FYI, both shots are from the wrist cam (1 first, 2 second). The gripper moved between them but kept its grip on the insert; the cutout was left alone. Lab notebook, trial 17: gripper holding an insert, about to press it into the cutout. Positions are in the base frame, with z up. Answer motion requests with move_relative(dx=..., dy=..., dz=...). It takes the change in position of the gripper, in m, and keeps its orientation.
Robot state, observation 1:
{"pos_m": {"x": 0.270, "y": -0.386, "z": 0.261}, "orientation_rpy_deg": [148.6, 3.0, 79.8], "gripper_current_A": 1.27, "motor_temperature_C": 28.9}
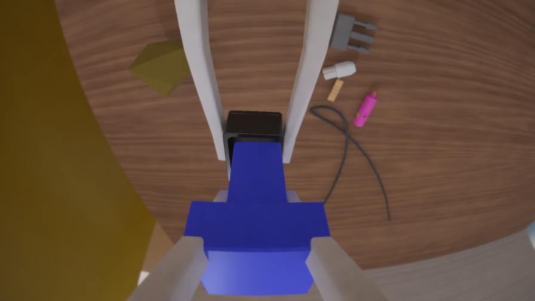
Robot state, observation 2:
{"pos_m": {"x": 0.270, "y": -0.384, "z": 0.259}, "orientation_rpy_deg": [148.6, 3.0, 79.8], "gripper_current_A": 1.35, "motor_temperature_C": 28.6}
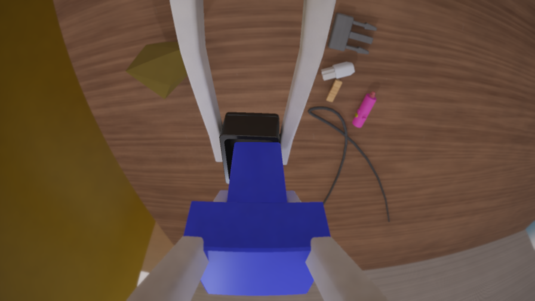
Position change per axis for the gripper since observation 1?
{"x": 0.000, "y": 0.002, "z": -0.002}
